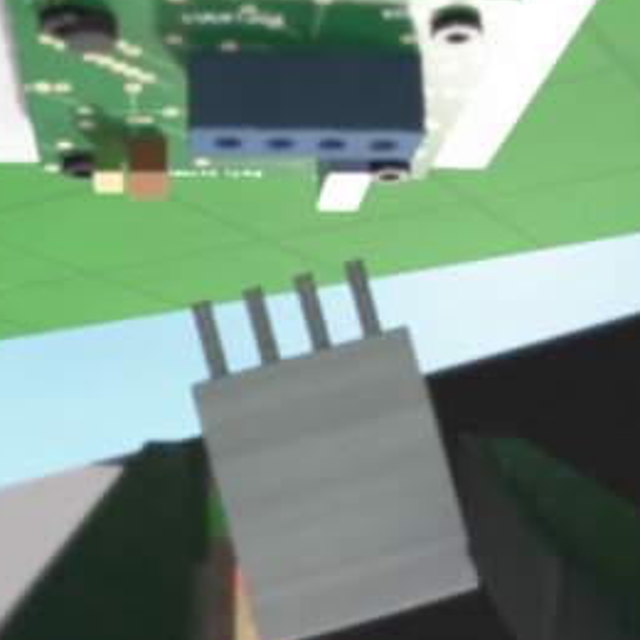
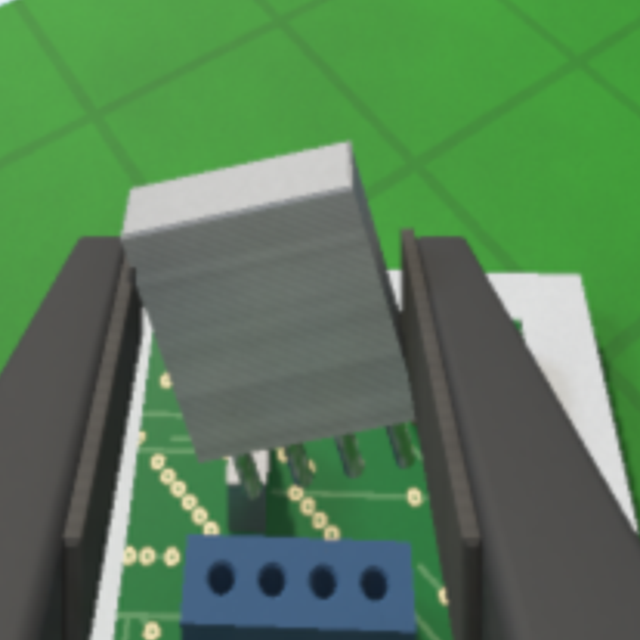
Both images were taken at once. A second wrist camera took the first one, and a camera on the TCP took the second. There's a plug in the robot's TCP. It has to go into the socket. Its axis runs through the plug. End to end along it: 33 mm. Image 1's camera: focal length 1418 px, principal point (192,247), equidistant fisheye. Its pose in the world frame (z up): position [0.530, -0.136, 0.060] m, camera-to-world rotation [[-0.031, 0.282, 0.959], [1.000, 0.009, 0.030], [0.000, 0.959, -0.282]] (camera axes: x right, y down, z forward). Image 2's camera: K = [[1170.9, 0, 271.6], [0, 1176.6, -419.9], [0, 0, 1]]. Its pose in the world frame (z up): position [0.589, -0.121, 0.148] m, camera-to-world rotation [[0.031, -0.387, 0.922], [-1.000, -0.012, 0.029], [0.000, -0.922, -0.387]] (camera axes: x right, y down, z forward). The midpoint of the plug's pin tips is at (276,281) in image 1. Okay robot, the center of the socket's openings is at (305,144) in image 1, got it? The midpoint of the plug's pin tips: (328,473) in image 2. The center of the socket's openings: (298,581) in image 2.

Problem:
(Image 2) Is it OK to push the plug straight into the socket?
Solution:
Not yet. Swing the plug's tail end 16° right and 9° closer to the camera, pivoting on its tip. Move the plug 3 mm left and 2 mm closer to the camera. Then slide it straight in.
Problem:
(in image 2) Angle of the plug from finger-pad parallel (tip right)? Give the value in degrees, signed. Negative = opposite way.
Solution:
15
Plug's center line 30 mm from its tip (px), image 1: (358,582)
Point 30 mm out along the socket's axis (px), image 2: (300,381)
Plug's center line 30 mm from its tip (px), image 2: (246,216)
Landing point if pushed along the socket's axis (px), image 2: (326,555)
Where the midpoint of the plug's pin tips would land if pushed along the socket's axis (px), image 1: (274,152)
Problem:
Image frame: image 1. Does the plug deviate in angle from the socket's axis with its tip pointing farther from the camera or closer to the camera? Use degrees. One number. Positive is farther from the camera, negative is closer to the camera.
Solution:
-11
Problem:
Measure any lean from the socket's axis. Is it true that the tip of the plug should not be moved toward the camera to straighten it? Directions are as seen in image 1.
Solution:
Yes
